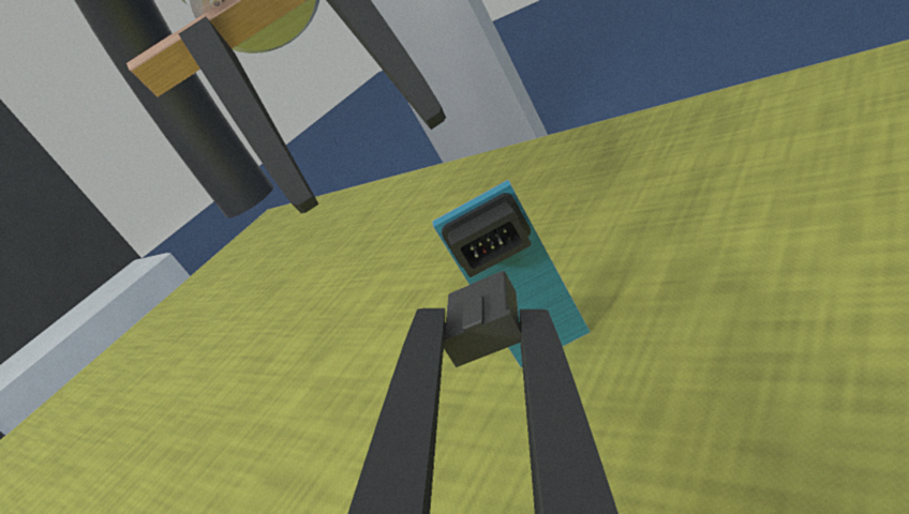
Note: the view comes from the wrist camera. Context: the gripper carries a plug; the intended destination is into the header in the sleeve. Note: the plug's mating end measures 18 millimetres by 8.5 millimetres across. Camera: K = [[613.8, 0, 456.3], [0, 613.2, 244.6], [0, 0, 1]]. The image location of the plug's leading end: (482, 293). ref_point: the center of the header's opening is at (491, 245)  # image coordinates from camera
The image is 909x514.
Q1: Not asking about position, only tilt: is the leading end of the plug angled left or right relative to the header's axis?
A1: right
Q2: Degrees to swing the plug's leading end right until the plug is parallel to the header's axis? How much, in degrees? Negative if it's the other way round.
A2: -8
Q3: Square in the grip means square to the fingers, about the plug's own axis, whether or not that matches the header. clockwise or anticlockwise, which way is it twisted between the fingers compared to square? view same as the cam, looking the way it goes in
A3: anticlockwise
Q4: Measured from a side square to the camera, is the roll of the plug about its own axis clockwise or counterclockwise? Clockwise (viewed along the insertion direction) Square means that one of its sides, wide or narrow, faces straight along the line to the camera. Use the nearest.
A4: counterclockwise
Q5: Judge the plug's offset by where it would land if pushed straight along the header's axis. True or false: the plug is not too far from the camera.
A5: False
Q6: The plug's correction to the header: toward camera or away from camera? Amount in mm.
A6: Toward camera, 1.0 mm.
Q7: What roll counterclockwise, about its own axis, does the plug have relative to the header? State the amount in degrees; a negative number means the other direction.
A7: -1
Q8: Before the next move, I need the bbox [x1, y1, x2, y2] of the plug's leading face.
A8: [447, 269, 517, 316]
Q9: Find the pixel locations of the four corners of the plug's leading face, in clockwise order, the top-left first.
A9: (447, 293), (504, 269), (517, 292), (460, 316)
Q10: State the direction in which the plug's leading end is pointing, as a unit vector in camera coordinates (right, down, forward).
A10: [0.04, -0.45, 0.89]
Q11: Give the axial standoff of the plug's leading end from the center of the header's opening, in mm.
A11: 25.7 mm
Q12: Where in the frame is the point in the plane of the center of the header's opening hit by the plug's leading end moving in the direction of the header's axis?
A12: (471, 254)
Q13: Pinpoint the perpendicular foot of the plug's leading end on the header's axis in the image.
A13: (504, 282)
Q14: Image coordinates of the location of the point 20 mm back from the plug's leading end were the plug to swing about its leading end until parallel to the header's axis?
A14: (492, 331)
